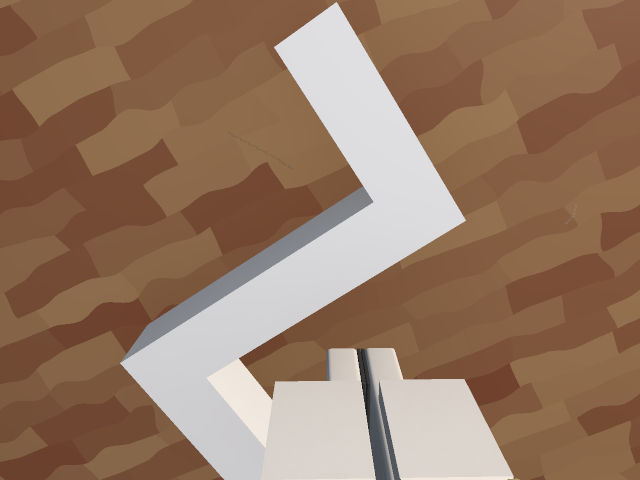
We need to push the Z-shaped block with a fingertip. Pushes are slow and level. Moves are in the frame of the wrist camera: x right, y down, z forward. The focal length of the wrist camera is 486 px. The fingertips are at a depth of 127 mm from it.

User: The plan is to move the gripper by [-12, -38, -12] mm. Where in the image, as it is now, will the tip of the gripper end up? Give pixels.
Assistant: [311, 237]

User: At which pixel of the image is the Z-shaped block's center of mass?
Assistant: [287, 278]

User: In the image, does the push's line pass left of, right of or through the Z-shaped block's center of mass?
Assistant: Right of it

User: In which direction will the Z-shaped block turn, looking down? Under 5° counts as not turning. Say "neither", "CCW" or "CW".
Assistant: CCW
